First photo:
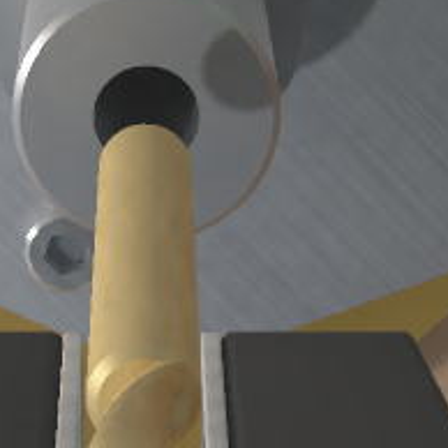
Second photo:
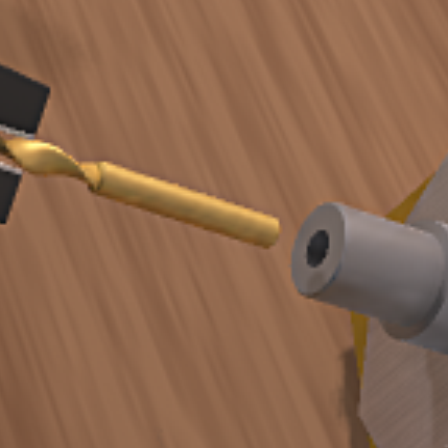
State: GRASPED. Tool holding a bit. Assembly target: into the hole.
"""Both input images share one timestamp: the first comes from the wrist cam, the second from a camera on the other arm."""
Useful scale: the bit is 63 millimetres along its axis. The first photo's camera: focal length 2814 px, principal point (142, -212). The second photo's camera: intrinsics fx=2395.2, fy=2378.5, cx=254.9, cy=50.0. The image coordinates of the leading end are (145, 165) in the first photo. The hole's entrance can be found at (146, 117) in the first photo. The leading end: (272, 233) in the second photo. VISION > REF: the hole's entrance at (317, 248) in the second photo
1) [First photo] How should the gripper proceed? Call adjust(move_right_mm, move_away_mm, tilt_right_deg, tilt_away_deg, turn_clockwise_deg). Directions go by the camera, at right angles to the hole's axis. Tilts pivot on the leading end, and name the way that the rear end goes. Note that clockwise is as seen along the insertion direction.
adjust(0.1, 0.0, 0, 0, 0)
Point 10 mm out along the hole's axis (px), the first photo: (146, 181)
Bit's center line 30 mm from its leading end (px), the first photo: (143, 421)
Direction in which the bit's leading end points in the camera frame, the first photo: [0.00, -0.19, 0.98]
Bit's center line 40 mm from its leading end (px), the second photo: (16, 151)
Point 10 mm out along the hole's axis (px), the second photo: (257, 229)
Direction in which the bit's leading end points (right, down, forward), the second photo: [0.82, 0.30, 0.48]
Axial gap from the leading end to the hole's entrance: 7.5 mm
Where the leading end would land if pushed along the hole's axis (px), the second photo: (317, 248)
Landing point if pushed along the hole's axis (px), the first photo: (145, 117)
